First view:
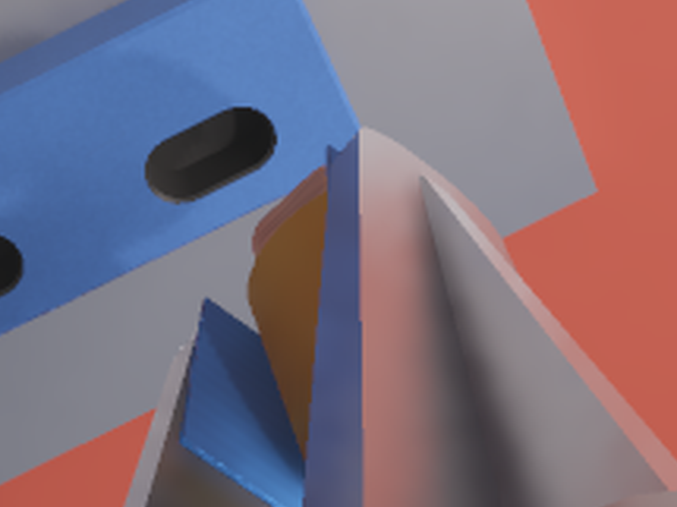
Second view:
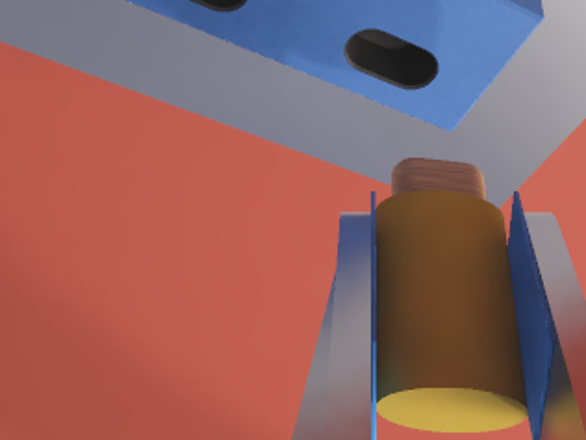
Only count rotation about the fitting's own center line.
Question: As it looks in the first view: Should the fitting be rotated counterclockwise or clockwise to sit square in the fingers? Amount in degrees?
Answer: 9 degrees counterclockwise
